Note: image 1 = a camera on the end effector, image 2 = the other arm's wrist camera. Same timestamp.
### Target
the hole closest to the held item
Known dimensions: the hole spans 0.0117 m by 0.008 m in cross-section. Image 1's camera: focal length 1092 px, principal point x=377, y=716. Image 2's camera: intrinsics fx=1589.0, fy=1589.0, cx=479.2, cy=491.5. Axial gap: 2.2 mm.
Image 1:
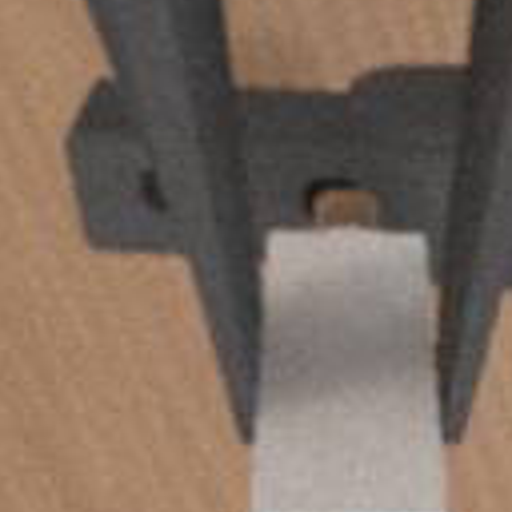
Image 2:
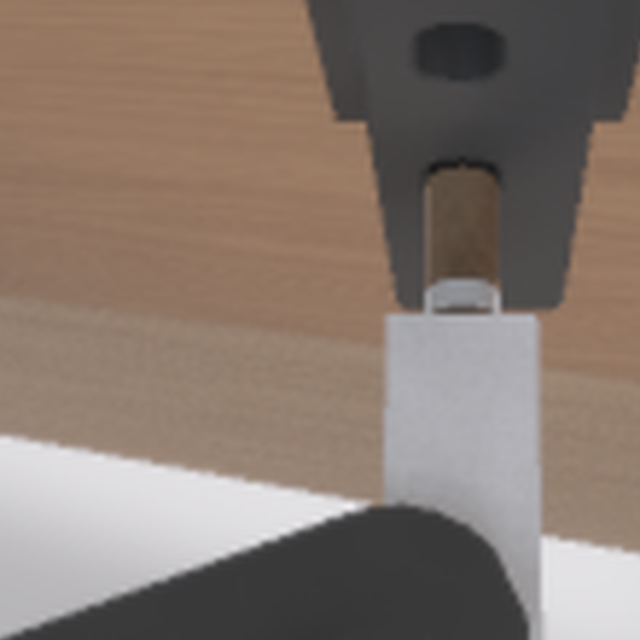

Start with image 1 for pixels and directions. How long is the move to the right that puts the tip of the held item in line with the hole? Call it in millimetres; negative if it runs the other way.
-2.5

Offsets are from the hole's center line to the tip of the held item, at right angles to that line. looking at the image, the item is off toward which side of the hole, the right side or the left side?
the right side

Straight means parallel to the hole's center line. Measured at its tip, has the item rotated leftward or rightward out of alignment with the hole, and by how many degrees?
Leftward, 6°

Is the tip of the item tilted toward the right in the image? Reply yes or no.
no
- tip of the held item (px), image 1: x=346, y=209
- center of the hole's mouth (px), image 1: x=333, y=202
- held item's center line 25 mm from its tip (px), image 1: x=347, y=292
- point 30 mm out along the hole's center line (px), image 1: x=313, y=300
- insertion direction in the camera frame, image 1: [0.09, -0.81, 0.58]
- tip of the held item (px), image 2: x=461, y=191
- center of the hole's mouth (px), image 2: x=462, y=181
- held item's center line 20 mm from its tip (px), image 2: x=462, y=369
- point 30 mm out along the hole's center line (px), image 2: x=461, y=455
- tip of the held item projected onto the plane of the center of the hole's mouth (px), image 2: x=462, y=172
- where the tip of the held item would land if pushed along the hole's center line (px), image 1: x=348, y=202

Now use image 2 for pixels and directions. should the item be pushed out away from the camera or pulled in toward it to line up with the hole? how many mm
pushed out away from the camera, 2.6 mm
